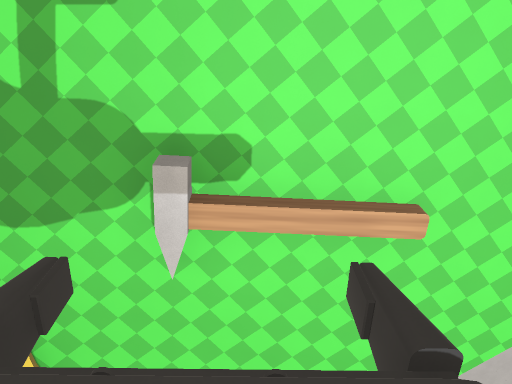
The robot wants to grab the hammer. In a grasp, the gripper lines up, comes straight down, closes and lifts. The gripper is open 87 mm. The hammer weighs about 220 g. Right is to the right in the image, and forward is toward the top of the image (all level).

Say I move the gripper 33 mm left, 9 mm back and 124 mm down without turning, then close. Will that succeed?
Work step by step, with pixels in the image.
Open fingertips: (101, 169) and (246, 173)
Their height above the table: 14 mm
Way in: clear.
The fingers overlap it by 6 mm from their tips.
Width at the pads: 20 mm
Once gripped, the pads press on it head-on.
Weight: about 220 g
Center of mass: (189, 209), 29 mm horizontally from the middle of where it's gripped
The pads can hold that.
Answer: Yes.

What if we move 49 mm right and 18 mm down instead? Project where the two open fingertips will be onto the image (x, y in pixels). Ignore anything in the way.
(231, 243) and (472, 248)

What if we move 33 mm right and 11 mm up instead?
(170, 294) and (466, 299)

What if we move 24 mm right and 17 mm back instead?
(152, 317) and (413, 321)
